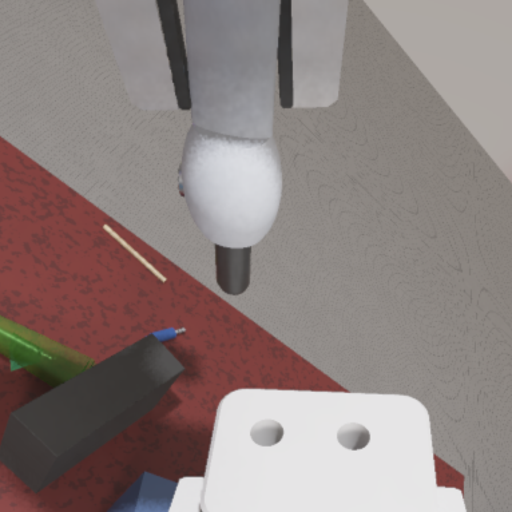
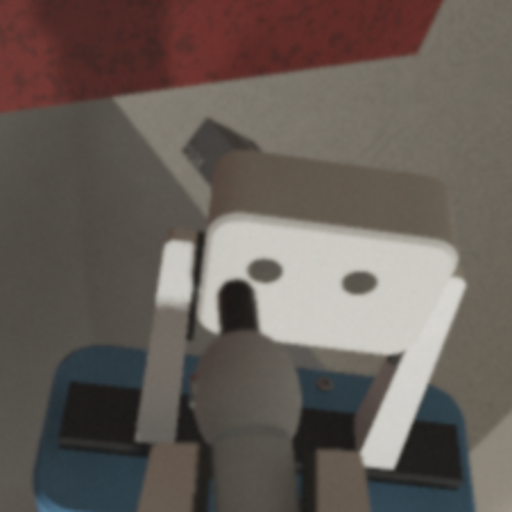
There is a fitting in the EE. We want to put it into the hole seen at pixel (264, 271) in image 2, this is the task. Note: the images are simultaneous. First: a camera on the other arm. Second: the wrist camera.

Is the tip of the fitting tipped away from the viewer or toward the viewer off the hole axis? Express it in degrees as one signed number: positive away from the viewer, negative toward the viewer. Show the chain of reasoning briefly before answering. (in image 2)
If it were straight, the fitting would be seen about 48° from end-on
It's seen about 51° from end-on
Its tail end leans 51 - 48 = 3° away from the viewer, so its tip points toward the viewer
Final answer: -3
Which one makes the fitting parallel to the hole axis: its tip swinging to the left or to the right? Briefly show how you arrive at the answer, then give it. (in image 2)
Tip at [235, 288]
30 mm back along its center line: [253, 467]
If it were straight, that would be at [222, 463]
The difference has a component of 30.8 px to the right
At about 7.7 px/mm, that's 30.8 / 7.7 = 4.0 mm
Its tail end leans asin(4.0 / 30) = 8° that way, so its tip points to the left
Final answer: Right
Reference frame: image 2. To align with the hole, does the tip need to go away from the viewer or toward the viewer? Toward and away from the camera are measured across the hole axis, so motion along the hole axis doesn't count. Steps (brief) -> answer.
Image 2: tip at [235, 288], hole at [264, 271]
Image 1: tip at [233, 286], hole at [267, 432]
Let g be the gap along the axis, d the offset away from image 2's camera, and s the offset to the right in image 2
s ≈ -4.6 mm
In image 2 it looks 2.8 mm out along the axis: 0.73 g + 0.68 d + 0.01 s = 2.8
In image 1 it looks 27.7 mm out along the axis: 0.59 g - 0.81 d - 0.09 s = 27.7
Solving: g = 21.0 mm, d = -18.4 mm
Final answer: Away
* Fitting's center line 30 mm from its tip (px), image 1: [232, 96]
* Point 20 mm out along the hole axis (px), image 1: [257, 363]
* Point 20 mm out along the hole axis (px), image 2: [260, 358]
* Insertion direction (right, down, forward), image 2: [0.05, -0.85, 0.52]
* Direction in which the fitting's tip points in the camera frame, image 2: [-0.09, -0.87, 0.49]
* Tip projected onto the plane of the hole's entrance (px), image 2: [242, 190]
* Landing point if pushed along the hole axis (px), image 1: [246, 366]
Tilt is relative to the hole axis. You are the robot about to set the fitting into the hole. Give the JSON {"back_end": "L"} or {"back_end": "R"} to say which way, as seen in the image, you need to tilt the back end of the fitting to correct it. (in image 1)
{"back_end": "L"}
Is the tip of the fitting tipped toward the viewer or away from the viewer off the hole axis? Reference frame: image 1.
Away
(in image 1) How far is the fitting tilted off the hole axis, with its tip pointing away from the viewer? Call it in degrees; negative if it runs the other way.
3
